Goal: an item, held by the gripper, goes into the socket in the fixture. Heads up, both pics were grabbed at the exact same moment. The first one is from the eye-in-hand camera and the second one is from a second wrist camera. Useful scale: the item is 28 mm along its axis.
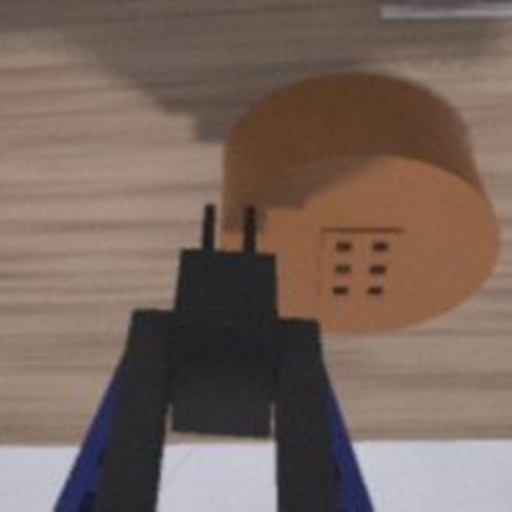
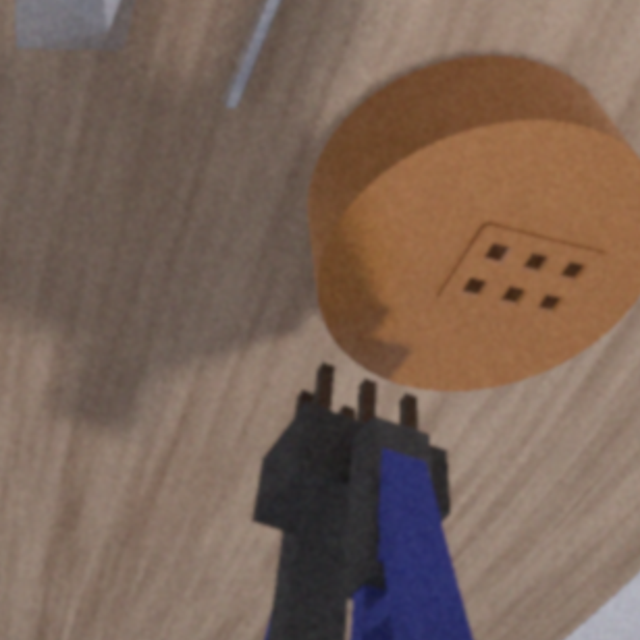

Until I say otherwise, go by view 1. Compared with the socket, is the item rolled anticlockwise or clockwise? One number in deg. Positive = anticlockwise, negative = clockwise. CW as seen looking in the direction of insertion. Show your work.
Across its tip, its midline runs from (203, 239) to (254, 242)
Matched to the socket, that would run from (203, 241) to (254, 241)
So it's rolled about 3° clockwise
=> -3
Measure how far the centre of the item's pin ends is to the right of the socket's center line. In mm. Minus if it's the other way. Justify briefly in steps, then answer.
Tip at (228, 241), socket at (360, 270)
Gap along the axis ≈ 7.0 mm
Pushed straight in, it lands at (229, 210)
Its miss has a component of 126.1 px to the left
Scale that way ≈ 4.55 px/mm
Offset = 126.1 / 4.55 = 27.7 mm
=> -27.7
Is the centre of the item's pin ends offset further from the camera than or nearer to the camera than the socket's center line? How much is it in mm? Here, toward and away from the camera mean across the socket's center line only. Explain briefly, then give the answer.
View 1: tip at (228, 241), socket at (360, 270)
View 2: tip at (357, 397), socket at (524, 280)
Let g be the gap along the axis, d the offset away from view 1's camera, and s the offset to the right in view 1
s ≈ -27.7 mm
In view 1 it looks -6.9 mm out along the axis: 0.85 g + 0.53 d + 0.05 s = -6.9
In view 2 it looks -34.8 mm across the axis (right is positive): 0.72 d + 0.69 s = -34.8
Solving: g = 7.1 mm, d = -21.8 mm
=> 21.8 mm nearer
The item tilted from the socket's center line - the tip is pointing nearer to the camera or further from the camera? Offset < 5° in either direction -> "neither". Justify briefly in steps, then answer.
Tip at (228, 241)
20 mm back along its center line: (224, 336)
If it were straight, that would be at (225, 349)
The difference has a component of 11.3 px nearer to the camera
At about 3.33 px/mm, that's 11.3 / 3.33 = 3.4 mm
Its tail end leans asin(3.4 / 20) = 10° that way, so its tip points further from the camera
=> Further
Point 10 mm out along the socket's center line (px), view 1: (367, 317)
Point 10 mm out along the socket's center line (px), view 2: (541, 318)
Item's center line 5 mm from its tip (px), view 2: (355, 417)
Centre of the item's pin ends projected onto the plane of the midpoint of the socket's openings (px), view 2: (352, 369)
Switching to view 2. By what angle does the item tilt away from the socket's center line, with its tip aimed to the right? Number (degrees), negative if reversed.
+8
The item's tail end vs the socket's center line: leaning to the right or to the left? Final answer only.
Left
